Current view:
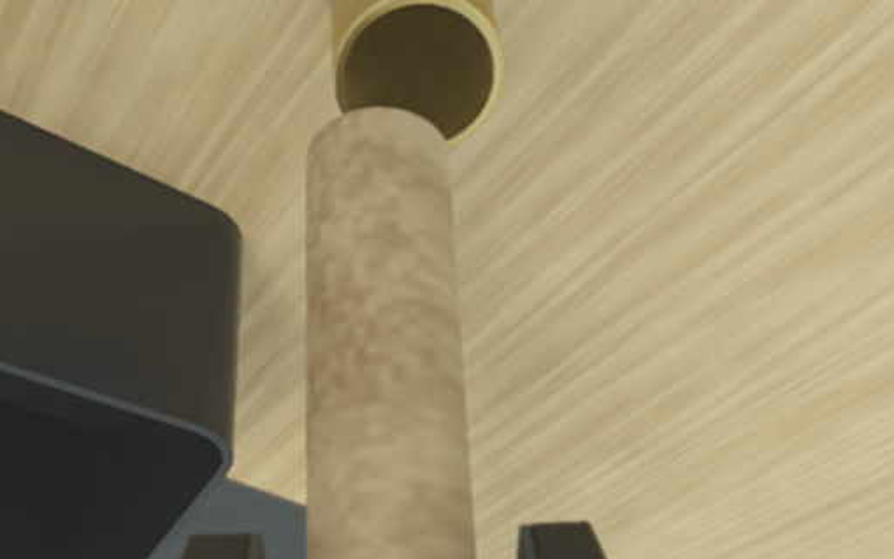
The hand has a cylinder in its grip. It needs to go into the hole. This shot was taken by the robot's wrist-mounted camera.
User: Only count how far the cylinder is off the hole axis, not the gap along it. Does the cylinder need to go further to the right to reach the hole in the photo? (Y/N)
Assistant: Y

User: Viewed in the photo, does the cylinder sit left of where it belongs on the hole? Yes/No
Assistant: Yes

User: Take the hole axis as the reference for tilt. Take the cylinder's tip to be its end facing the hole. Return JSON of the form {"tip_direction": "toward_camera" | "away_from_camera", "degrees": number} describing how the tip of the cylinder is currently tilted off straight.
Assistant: {"tip_direction": "toward_camera", "degrees": 12}

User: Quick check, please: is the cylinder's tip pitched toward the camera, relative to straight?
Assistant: Yes

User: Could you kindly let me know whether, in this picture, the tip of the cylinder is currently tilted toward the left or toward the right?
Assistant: The tip is tilted toward the right.

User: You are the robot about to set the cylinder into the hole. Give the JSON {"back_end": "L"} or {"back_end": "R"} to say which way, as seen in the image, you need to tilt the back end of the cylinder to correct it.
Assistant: {"back_end": "R"}

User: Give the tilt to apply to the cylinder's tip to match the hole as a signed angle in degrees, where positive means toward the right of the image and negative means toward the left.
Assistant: -2°

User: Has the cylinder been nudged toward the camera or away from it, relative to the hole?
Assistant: Away from it

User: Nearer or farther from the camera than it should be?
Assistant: farther

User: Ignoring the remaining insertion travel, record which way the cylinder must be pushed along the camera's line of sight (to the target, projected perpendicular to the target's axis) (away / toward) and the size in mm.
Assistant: Toward, 7 mm
